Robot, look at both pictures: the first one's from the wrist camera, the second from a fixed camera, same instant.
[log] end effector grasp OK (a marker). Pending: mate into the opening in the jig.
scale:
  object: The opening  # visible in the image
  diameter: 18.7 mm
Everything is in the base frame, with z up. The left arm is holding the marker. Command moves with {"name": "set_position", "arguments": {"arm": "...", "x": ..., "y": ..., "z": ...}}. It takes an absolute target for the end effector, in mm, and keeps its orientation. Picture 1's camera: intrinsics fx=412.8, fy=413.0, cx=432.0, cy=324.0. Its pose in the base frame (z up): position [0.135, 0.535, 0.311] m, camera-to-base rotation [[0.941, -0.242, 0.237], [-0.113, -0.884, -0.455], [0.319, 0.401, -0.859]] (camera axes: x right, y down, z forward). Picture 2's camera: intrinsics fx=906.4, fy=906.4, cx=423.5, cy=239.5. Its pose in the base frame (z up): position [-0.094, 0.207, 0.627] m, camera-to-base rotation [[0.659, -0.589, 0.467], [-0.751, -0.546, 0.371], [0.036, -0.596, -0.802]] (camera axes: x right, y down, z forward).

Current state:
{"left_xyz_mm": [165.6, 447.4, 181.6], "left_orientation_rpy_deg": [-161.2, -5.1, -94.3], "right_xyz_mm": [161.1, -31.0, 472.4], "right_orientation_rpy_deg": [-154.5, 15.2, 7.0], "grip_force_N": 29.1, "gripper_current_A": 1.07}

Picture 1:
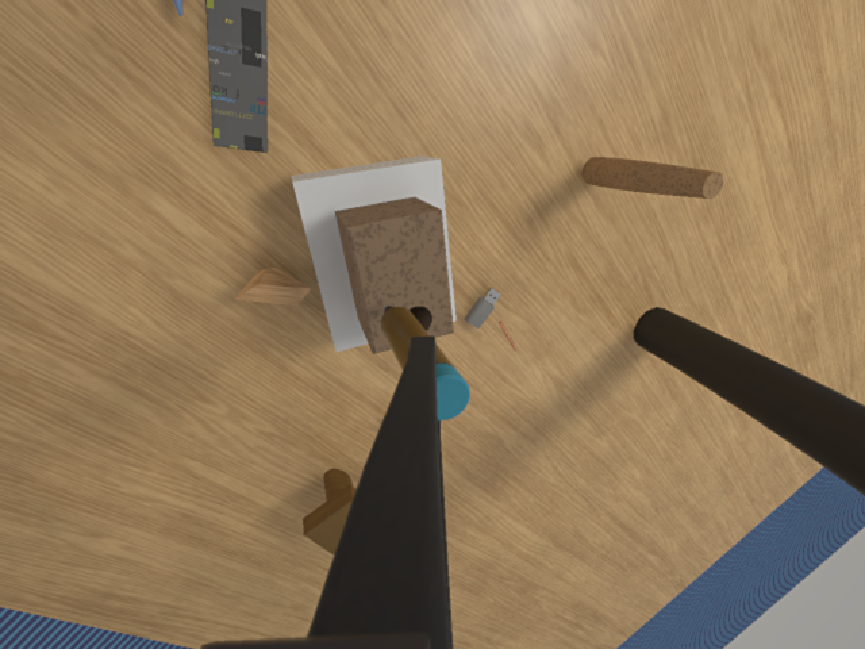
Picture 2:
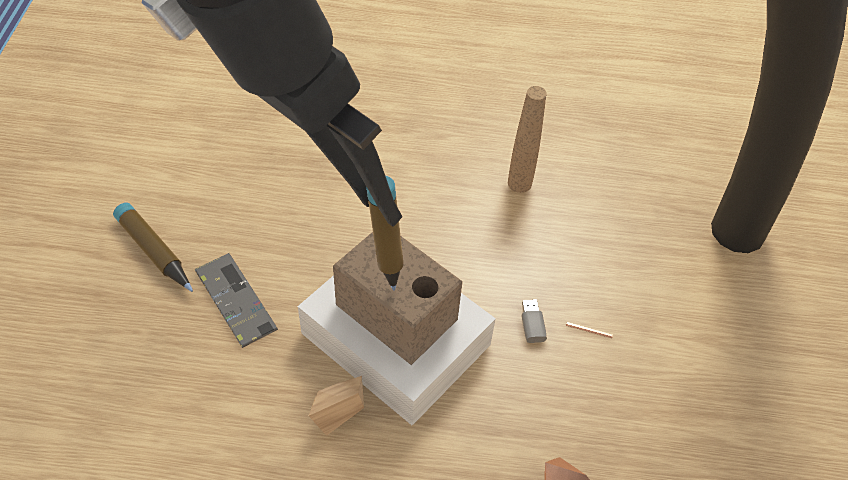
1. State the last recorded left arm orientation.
[-161.2, -5.1, -94.3]
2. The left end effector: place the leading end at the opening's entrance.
{"name": "set_position", "arguments": {"arm": "left", "x": 182.8, "y": 433.2, "z": 180.2}}
